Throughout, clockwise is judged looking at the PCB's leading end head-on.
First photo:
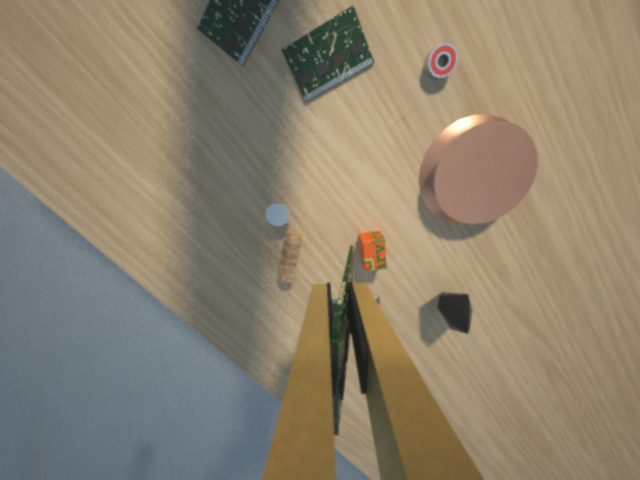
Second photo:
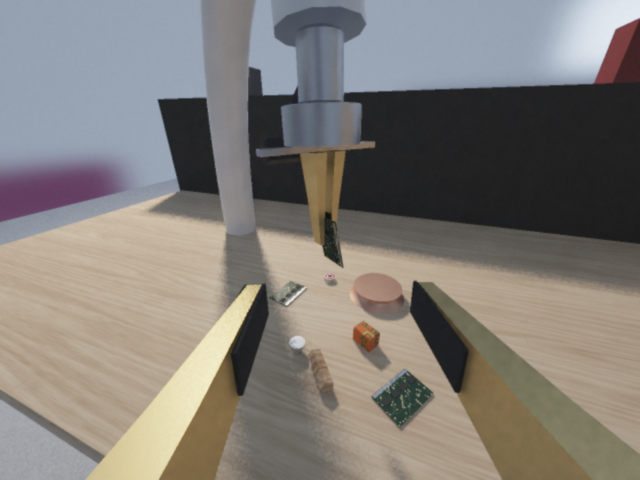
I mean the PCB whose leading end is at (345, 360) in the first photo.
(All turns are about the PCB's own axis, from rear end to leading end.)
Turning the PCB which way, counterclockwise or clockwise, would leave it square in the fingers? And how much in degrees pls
clockwise, 11°
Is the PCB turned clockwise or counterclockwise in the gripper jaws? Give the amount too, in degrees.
counterclockwise, 11°
